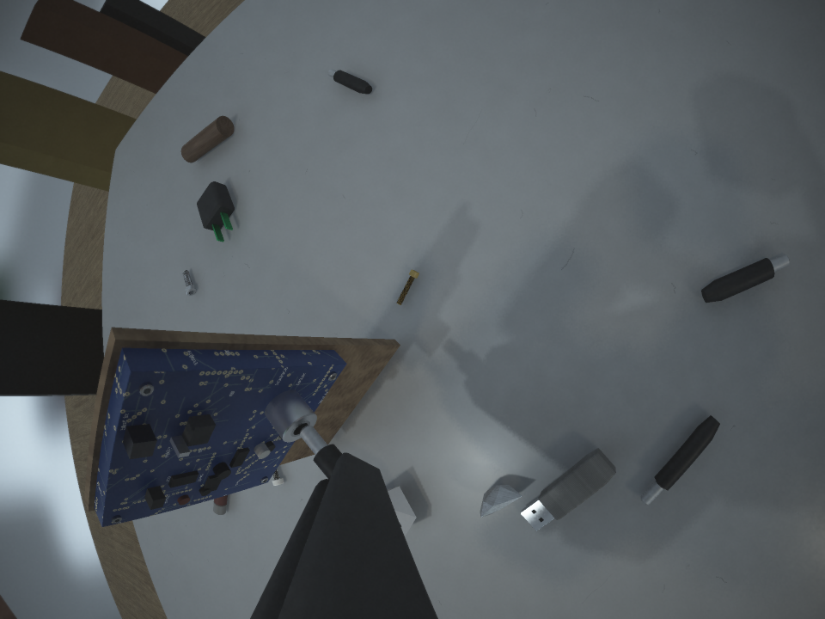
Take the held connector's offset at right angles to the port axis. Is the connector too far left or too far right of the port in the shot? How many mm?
Right, 1.2 mm
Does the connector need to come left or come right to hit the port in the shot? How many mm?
Left, 1.2 mm
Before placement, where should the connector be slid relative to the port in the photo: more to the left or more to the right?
It should be slid more to the left.
